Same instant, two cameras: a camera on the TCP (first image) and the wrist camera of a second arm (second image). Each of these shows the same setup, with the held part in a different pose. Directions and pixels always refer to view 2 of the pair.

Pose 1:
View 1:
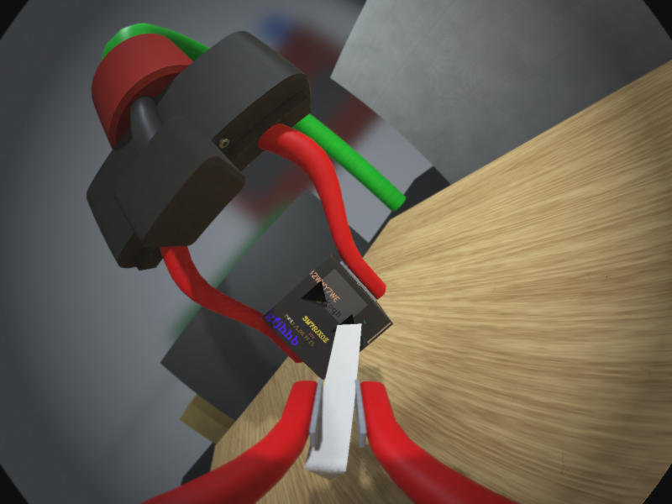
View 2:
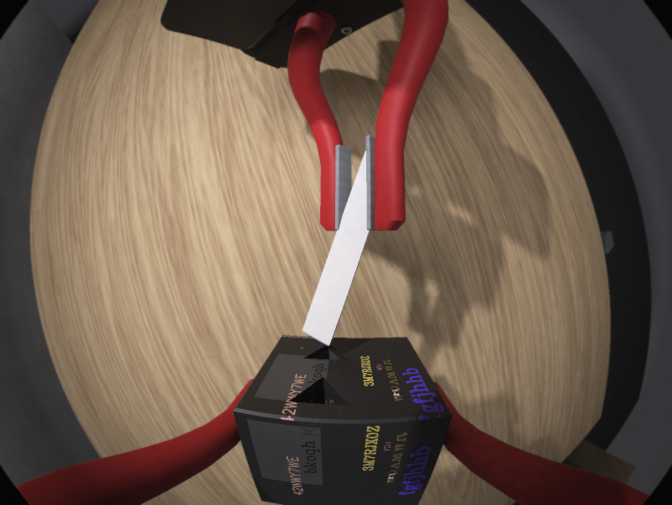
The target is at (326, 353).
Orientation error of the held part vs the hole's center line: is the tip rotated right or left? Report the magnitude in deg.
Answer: 19.2 degrees left
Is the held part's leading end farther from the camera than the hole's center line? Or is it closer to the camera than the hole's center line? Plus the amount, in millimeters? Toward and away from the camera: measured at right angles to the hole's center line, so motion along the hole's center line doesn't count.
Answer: 0.1 mm farther
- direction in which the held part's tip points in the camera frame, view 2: [-0.33, 0.94, -0.10]

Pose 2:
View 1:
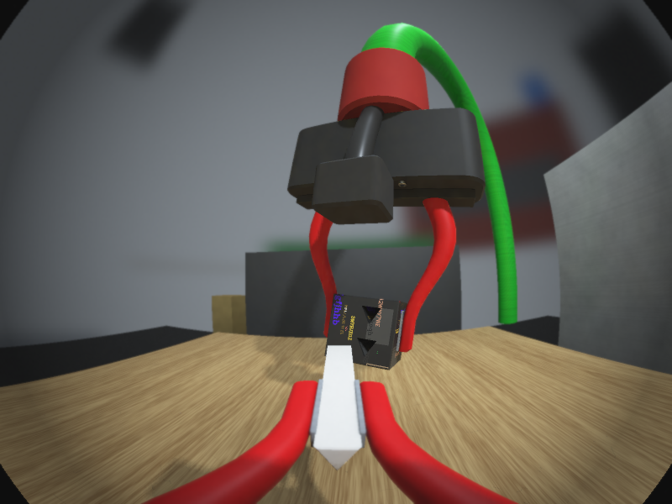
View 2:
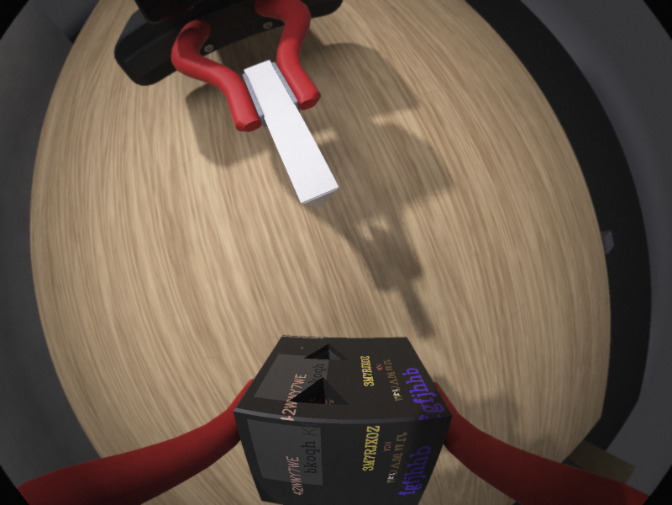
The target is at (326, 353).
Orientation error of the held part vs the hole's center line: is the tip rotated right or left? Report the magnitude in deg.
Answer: 24.1 degrees right
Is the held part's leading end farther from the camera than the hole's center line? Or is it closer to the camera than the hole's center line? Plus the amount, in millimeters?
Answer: 1.6 mm closer
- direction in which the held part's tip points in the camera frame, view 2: [0.41, 0.90, -0.17]

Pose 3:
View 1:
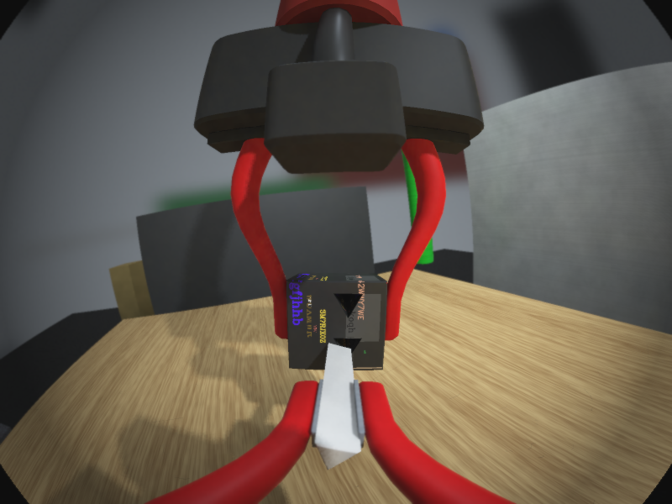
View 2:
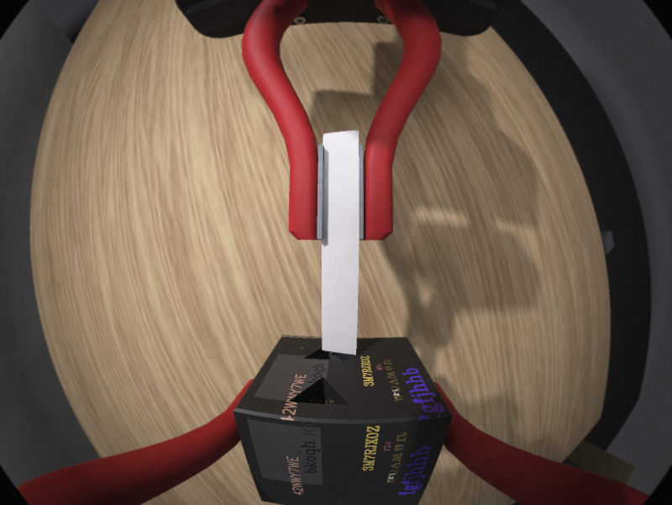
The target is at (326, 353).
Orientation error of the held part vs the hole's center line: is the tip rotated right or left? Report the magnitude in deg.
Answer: 0.0 degrees
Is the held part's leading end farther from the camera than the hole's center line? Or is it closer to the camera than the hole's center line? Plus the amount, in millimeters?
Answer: 2.2 mm farther
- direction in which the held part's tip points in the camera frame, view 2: [-0.01, 1.00, 0.06]

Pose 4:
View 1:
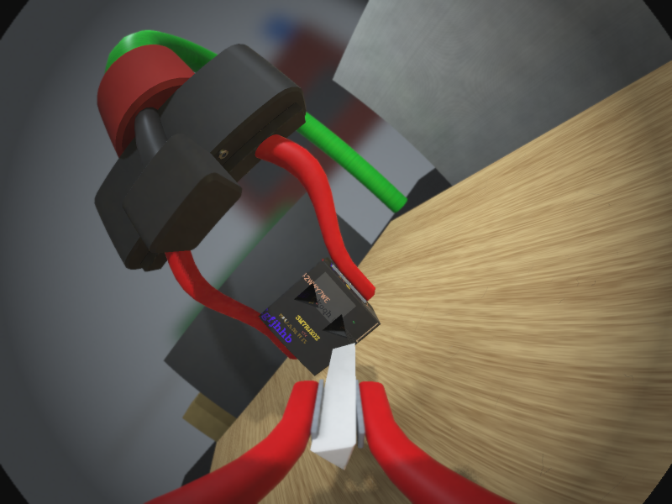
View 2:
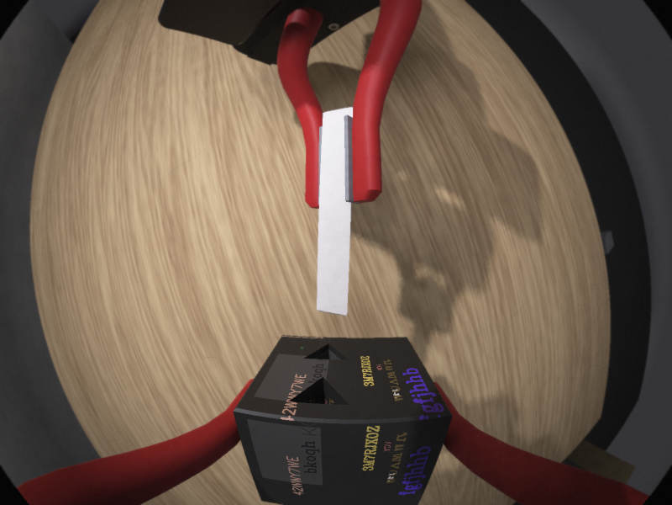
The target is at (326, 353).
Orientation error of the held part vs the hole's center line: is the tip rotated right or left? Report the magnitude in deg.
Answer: 1.3 degrees left
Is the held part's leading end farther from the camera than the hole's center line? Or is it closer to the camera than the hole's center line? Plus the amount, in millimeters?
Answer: 7.6 mm farther
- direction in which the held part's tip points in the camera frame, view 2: [-0.03, 1.00, 0.09]

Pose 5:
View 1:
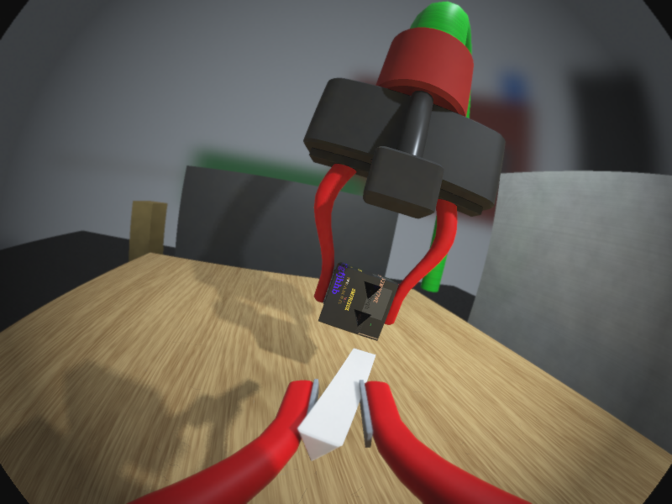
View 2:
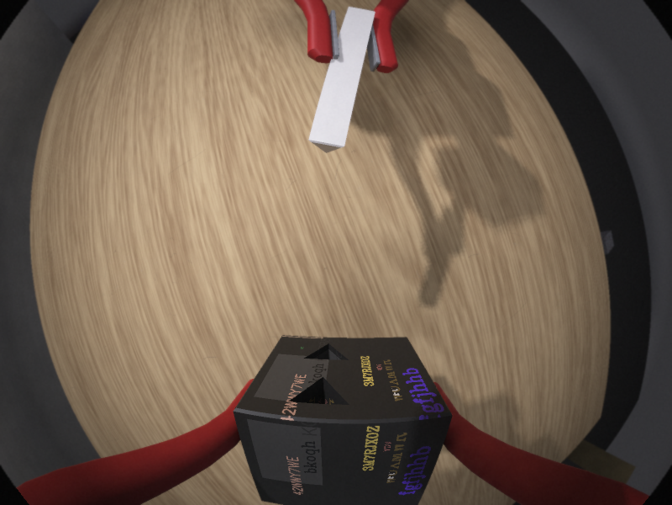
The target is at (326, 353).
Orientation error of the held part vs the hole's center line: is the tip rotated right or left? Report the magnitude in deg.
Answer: 11.1 degrees left
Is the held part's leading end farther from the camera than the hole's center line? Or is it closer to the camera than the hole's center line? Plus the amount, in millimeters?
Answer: 3.2 mm farther
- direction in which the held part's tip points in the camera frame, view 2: [-0.20, 0.98, 0.07]

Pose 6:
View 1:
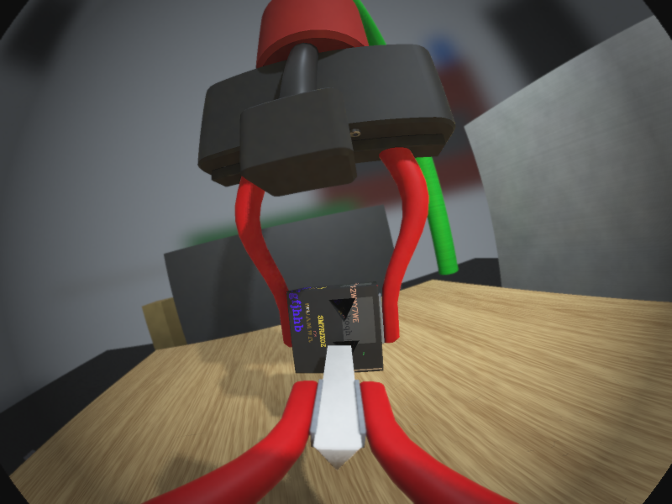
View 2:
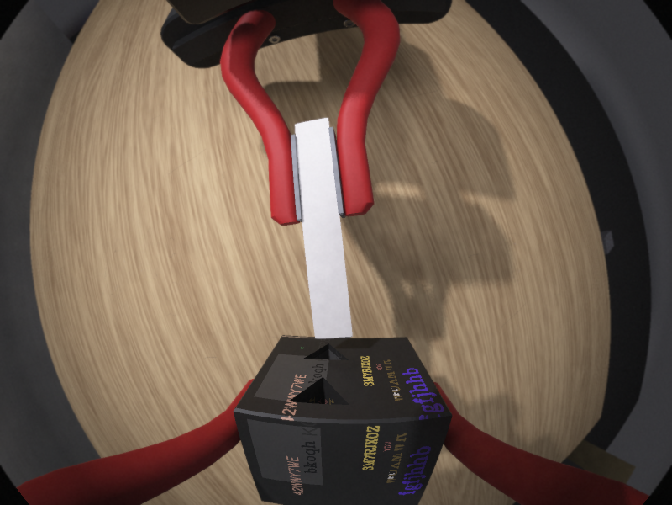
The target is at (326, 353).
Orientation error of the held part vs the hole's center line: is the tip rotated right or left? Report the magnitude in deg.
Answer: 6.5 degrees right
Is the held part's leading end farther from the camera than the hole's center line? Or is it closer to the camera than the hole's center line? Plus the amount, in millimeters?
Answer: 0.7 mm closer
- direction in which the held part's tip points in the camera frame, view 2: [0.11, 0.99, -0.04]
